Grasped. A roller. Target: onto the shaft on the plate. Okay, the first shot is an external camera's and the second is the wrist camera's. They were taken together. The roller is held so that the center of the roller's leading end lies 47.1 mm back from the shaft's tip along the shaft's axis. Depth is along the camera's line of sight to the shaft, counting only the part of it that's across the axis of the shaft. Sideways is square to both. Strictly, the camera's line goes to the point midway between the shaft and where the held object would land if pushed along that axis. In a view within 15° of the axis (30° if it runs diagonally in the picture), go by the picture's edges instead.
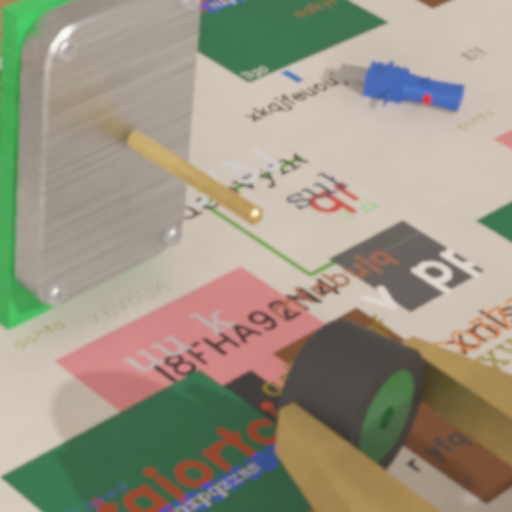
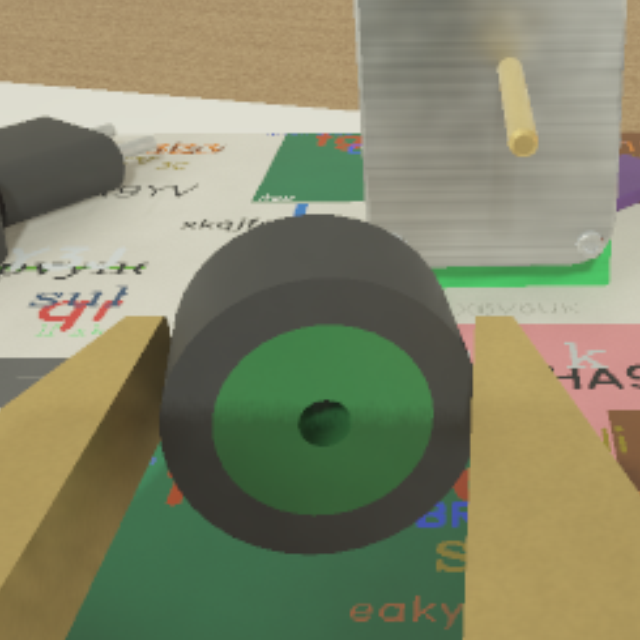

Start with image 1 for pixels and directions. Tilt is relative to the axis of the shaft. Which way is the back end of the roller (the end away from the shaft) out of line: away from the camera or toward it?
Away from the camera
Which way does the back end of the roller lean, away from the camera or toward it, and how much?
Away from the camera, 5 degrees.
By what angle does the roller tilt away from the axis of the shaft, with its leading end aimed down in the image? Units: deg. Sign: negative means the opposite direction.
8
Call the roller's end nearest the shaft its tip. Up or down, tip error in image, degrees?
Down 8°
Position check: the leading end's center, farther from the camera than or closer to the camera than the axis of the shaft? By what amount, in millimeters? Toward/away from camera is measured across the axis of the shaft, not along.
Closer, 14.2 mm
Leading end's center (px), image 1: (314, 385)
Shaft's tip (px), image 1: (258, 217)
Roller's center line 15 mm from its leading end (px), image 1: (369, 410)
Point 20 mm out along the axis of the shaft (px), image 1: (316, 254)
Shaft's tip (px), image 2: (523, 144)
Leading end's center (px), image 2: (315, 341)
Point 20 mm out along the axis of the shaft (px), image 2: (532, 190)
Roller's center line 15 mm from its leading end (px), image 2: (322, 402)
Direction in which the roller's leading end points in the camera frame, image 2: [-0.21, -0.38, 0.90]
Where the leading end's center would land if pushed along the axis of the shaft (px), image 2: (349, 198)
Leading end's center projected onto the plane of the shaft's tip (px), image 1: (173, 289)
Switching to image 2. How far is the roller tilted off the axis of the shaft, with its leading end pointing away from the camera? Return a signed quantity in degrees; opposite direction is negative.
3
